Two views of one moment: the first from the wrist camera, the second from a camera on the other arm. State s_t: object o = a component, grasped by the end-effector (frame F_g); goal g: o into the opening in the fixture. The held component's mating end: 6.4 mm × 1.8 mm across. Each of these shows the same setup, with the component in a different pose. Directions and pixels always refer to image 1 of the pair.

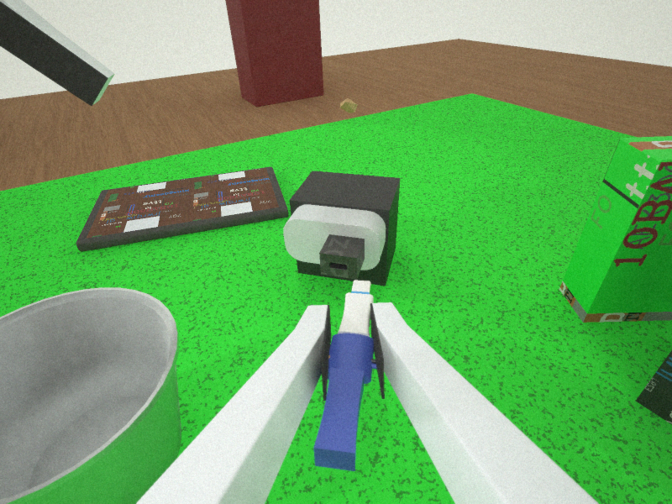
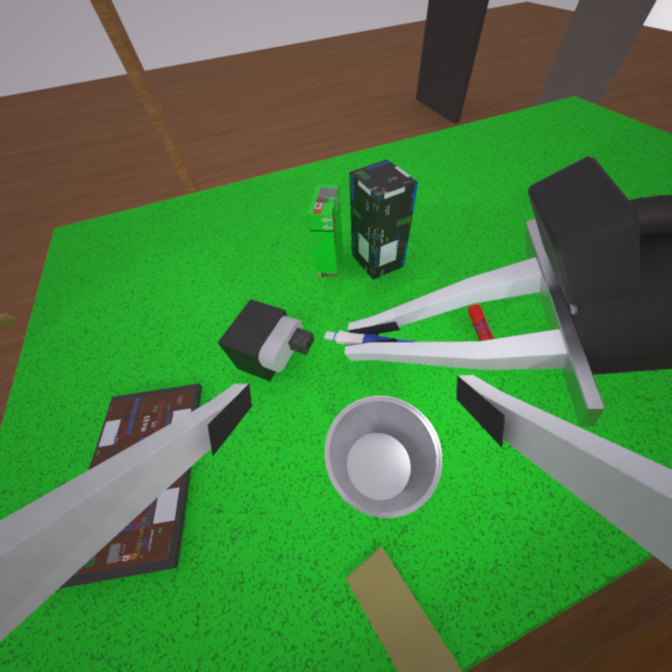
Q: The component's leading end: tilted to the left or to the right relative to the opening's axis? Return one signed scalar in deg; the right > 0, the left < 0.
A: -5.5

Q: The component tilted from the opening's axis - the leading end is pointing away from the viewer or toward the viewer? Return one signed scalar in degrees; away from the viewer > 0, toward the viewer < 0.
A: 6.8

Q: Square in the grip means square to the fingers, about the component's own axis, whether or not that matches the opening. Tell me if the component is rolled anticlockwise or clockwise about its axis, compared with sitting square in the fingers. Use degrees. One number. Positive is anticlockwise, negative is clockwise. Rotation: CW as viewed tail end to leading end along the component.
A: -2.1
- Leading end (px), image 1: (362, 282)
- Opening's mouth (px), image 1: (338, 266)
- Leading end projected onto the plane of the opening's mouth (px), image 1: (366, 268)

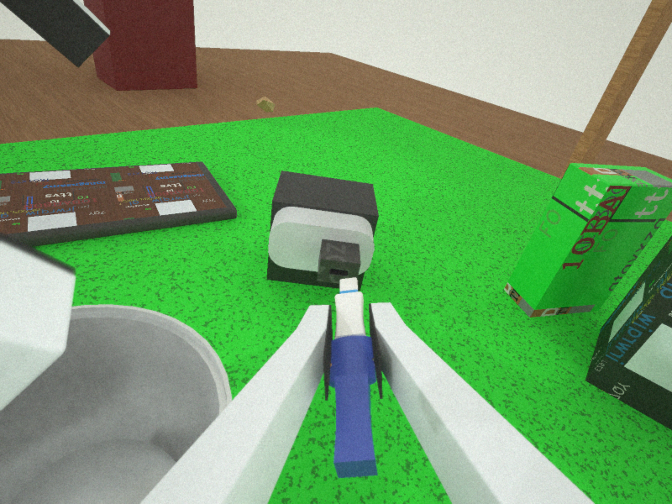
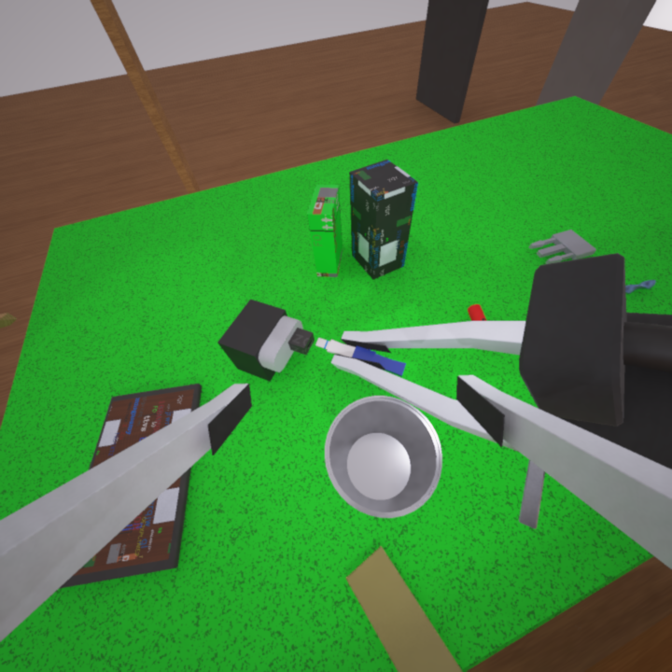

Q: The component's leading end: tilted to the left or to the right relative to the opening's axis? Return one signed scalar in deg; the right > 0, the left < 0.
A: 0.0

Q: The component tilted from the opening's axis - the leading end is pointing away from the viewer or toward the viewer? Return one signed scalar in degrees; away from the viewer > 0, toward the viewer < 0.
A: 0.0

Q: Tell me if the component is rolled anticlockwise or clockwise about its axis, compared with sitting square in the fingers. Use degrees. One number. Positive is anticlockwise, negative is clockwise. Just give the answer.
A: 5.6
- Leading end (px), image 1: (348, 280)
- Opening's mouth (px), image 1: (338, 272)
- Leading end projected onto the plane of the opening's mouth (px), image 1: (348, 271)
